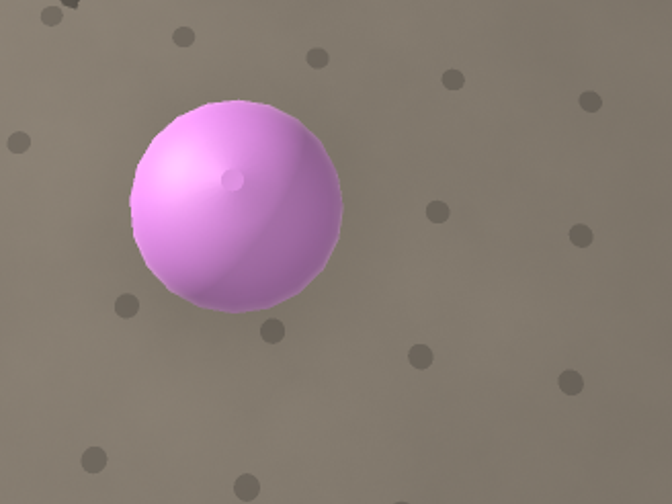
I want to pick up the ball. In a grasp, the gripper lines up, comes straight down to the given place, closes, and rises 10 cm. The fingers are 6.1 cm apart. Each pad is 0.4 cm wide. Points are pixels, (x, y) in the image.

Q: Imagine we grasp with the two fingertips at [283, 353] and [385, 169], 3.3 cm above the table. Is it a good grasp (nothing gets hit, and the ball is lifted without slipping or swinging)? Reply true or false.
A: false
